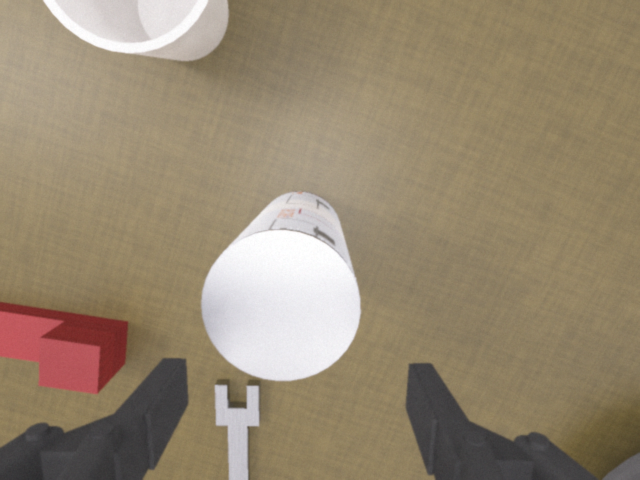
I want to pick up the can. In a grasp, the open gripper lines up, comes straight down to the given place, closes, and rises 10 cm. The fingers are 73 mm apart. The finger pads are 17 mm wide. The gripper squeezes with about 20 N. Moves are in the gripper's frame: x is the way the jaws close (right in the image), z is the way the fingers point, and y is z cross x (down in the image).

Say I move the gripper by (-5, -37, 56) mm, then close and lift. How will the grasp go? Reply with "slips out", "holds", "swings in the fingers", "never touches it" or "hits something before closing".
holds

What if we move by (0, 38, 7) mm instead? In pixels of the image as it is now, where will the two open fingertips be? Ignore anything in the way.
(199, 463) and (395, 466)

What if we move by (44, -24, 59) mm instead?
(320, 266) and (478, 269)

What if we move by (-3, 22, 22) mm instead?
(199, 401) and (383, 405)

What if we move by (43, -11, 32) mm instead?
(318, 315) and (497, 319)

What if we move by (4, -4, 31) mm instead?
(221, 331) and (401, 334)

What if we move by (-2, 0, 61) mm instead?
(222, 311) and (375, 314)

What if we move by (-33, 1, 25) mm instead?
(124, 345) and (309, 349)

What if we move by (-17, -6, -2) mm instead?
(132, 368) and (357, 372)
